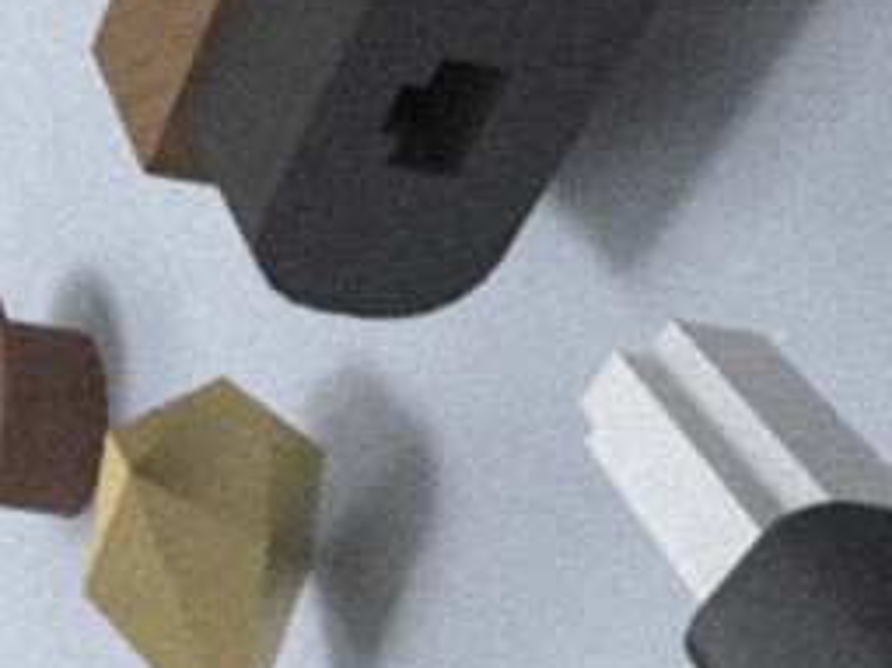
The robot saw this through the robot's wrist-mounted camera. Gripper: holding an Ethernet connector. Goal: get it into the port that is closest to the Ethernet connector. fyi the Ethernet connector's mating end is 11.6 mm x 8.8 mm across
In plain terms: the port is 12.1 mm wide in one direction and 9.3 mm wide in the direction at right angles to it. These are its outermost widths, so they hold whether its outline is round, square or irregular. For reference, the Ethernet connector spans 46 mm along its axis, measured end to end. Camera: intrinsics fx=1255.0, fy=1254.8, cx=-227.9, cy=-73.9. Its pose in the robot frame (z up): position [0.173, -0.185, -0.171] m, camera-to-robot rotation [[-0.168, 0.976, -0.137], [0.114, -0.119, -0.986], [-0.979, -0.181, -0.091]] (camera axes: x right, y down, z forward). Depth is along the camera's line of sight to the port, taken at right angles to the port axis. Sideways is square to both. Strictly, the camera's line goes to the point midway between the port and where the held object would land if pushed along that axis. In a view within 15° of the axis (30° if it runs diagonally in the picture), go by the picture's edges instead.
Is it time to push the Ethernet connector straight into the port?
Yes. It's lined up and straight, so push it straight in.
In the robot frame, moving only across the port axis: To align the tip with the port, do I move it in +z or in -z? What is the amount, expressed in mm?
0 mm
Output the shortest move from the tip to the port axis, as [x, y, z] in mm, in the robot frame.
[0.1, 0.0, -0.1]
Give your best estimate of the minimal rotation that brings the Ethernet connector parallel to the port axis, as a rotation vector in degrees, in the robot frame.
[0, 0, 0]
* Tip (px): (669,386)
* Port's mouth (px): (449,119)
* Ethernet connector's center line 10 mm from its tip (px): (774,513)
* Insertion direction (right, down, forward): [0.00, -0.45, 0.89]
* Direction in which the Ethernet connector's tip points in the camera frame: [0.00, -0.45, 0.89]
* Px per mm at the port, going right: 11.7
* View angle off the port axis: 44°
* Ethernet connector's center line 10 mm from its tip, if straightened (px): (774,513)
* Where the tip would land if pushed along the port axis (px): (449,118)
